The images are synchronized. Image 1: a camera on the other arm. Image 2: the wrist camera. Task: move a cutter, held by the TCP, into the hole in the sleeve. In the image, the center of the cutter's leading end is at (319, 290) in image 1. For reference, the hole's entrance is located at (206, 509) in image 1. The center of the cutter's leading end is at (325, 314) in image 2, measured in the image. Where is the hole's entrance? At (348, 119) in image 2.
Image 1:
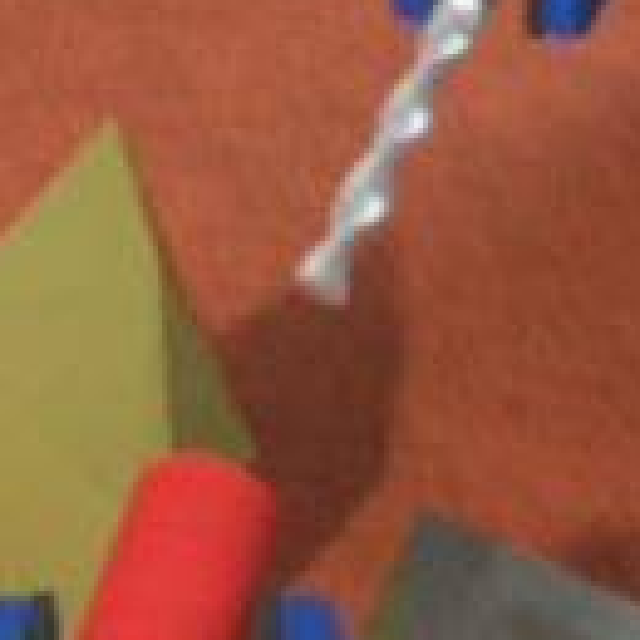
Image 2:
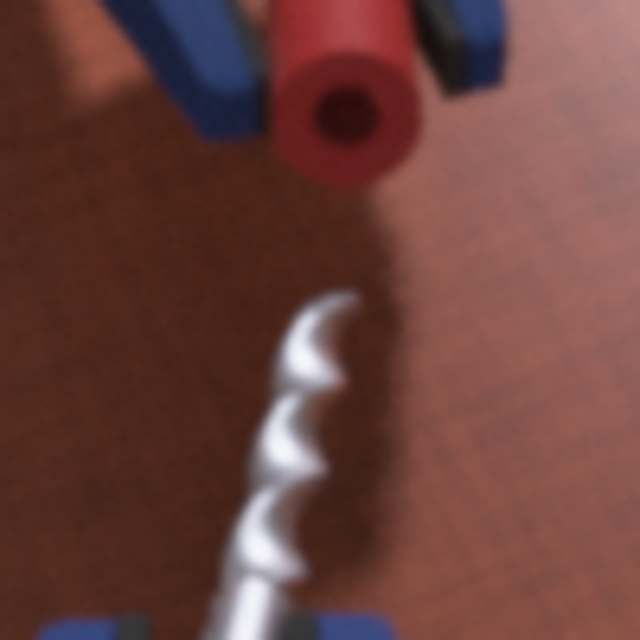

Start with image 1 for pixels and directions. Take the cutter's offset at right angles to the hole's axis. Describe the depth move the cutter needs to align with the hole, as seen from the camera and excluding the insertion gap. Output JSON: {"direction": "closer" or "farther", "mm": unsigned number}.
{"direction": "closer", "mm": 1.1}

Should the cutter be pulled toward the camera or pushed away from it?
pulled

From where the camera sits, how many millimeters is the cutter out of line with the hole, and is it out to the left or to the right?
3.1 mm, to the right

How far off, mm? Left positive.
-3.1 mm

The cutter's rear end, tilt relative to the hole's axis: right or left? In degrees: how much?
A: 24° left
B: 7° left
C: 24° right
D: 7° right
D

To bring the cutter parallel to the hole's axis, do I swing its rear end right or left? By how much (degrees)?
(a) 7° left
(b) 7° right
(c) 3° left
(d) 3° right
a

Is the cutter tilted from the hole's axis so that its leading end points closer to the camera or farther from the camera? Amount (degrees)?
5° farther

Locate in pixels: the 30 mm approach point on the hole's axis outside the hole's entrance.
(293, 252)

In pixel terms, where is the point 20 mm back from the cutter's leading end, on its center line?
(394, 142)

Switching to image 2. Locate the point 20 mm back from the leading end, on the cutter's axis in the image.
(292, 453)

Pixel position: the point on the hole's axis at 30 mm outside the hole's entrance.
(365, 304)

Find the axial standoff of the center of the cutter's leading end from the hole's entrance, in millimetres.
27.7

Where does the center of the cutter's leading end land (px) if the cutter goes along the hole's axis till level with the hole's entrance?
(313, 141)

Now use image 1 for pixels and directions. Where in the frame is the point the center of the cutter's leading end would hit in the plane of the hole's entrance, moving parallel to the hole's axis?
(241, 531)
